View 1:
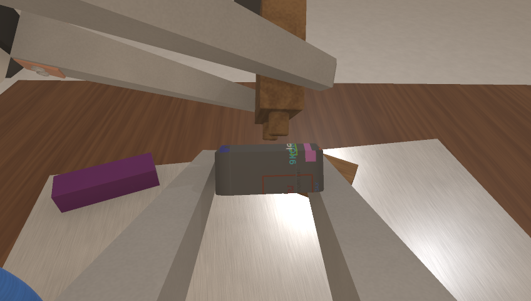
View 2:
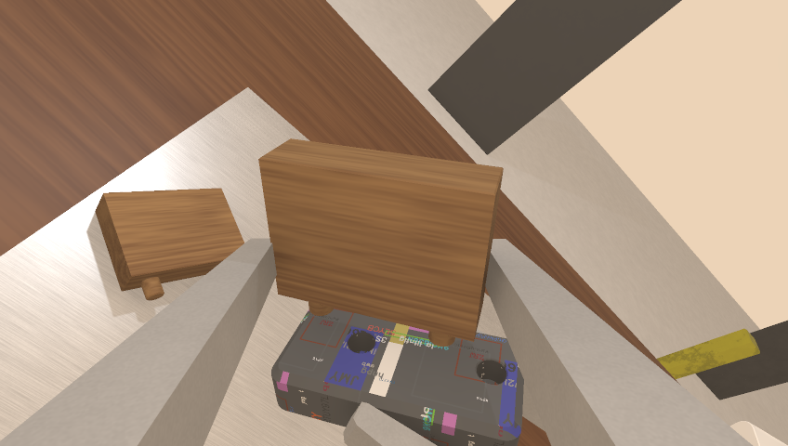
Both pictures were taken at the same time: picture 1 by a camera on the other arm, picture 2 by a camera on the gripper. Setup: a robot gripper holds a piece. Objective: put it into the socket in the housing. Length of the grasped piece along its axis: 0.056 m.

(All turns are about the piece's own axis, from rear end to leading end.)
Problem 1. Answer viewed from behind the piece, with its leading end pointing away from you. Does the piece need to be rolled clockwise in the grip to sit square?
no

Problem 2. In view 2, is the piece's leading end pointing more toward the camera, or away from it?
away
